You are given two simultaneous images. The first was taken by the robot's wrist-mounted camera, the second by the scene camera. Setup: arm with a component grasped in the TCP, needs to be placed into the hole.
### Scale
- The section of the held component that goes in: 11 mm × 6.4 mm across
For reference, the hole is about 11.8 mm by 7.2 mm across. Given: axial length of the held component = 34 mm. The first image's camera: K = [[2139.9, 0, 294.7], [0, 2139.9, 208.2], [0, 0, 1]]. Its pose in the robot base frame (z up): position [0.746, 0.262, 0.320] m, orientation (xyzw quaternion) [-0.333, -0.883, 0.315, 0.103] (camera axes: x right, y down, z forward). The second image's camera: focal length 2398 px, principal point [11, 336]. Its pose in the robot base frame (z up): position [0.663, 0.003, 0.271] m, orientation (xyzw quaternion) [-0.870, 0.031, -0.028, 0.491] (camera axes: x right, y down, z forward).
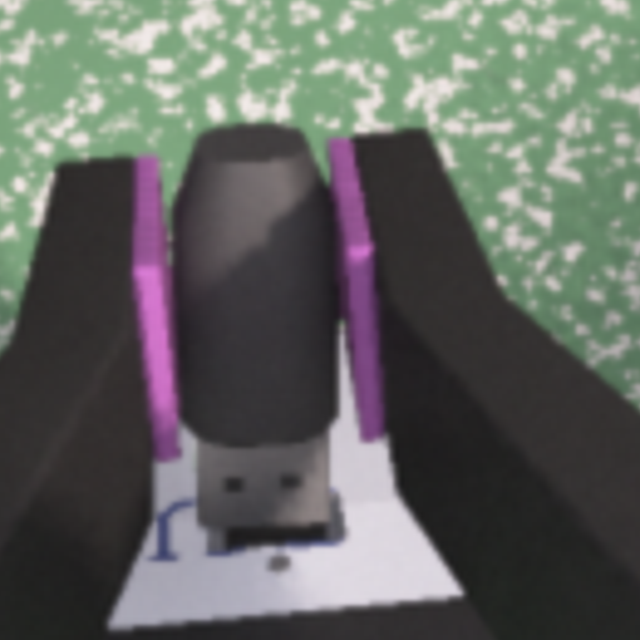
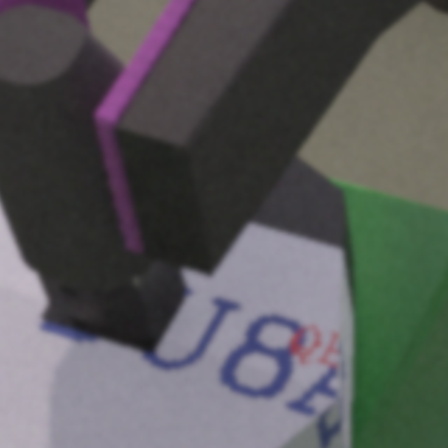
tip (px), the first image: [262, 506]
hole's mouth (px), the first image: [274, 521]
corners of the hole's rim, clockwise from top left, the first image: [204, 504], [340, 491], [347, 539], [207, 552]
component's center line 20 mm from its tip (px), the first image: [255, 296]
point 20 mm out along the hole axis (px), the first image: [258, 315]
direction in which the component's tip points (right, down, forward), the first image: [0.02, 0.91, 0.42]
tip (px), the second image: [119, 299]
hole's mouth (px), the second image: [113, 307]
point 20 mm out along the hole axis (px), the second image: [72, 164]
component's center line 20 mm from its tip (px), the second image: [67, 155]
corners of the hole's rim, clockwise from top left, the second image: [74, 259], [189, 294], [153, 356], [37, 319]
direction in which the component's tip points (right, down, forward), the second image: [0.25, 0.59, 0.77]
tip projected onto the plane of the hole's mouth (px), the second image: [122, 310]
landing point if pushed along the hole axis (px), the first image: [264, 522]
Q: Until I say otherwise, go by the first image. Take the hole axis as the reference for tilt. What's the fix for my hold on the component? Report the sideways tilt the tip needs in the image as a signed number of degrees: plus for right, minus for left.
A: 2°
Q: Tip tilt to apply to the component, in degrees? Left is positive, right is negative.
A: -2°
